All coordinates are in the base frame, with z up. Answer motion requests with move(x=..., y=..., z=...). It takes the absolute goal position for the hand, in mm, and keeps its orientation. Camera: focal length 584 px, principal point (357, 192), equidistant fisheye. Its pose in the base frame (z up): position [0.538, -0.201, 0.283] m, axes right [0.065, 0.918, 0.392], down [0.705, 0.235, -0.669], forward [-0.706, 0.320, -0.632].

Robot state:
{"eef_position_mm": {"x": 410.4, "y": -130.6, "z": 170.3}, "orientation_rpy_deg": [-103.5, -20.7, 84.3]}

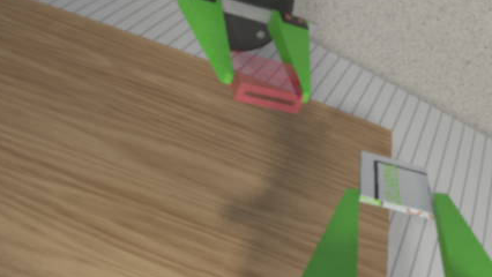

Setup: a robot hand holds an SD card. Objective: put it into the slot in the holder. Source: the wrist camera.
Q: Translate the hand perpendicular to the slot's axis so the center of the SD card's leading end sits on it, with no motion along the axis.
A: move(x=418.6, y=-155.4, z=149.7)
